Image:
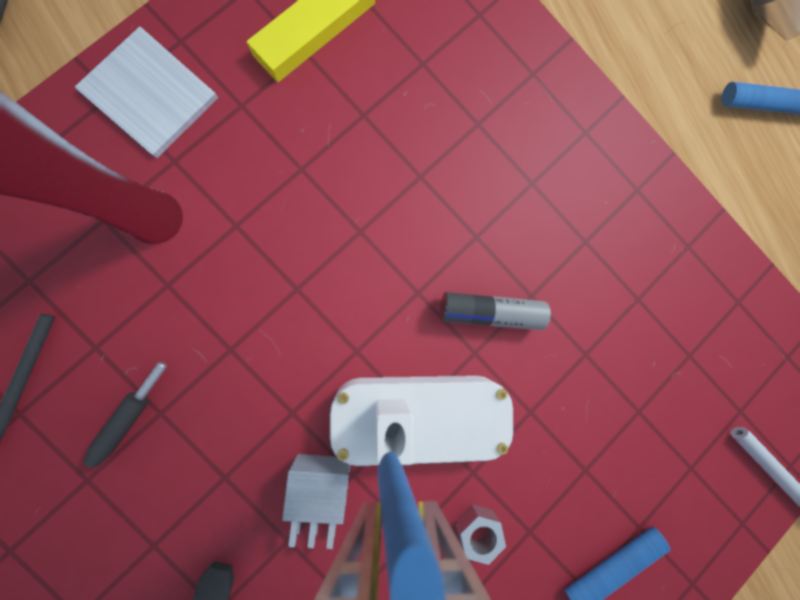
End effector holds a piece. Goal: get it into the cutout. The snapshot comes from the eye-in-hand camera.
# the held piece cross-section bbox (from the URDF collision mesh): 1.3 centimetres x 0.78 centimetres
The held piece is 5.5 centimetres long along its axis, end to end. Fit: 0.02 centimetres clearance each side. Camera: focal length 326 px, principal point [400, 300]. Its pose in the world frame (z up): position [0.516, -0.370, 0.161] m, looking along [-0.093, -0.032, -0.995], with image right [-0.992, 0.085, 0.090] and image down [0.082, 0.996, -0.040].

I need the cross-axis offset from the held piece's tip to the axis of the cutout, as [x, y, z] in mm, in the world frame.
[-3.3, -1.7, 0.0]
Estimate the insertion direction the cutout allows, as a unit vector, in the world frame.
[0.00, 0.00, -1.00]
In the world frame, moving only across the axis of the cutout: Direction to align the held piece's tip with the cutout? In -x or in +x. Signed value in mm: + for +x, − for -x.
-3.3
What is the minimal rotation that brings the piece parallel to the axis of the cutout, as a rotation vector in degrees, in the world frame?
[-10, 1, 0]
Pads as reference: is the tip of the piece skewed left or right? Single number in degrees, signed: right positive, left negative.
-5
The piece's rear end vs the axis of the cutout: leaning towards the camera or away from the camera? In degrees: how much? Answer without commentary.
towards, 9°
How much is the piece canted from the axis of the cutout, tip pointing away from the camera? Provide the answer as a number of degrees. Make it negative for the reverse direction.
+9
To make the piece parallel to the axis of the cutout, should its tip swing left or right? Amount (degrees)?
right, 2°
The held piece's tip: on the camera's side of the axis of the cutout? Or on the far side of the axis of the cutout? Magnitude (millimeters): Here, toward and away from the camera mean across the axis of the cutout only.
far side, 1.5 mm
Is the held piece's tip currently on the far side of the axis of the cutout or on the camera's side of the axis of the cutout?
far side
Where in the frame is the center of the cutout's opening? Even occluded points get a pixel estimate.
[395, 439]
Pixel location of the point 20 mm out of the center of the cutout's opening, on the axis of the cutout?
[400, 464]
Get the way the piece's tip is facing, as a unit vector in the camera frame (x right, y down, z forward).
[-0.10, 0.21, 0.97]
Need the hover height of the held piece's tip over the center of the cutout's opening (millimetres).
21.7 mm
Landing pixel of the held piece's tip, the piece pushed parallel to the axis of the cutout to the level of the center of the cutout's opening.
[386, 445]
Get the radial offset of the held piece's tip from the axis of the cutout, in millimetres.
3.8 mm
